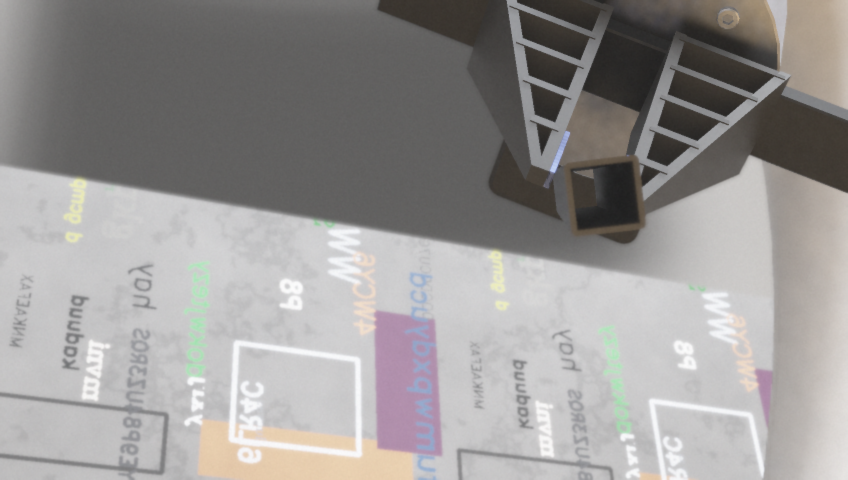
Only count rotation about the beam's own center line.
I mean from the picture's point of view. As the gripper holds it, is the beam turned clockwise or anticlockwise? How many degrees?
29 degrees anticlockwise
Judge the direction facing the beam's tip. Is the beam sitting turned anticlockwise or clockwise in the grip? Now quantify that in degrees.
29 degrees anticlockwise
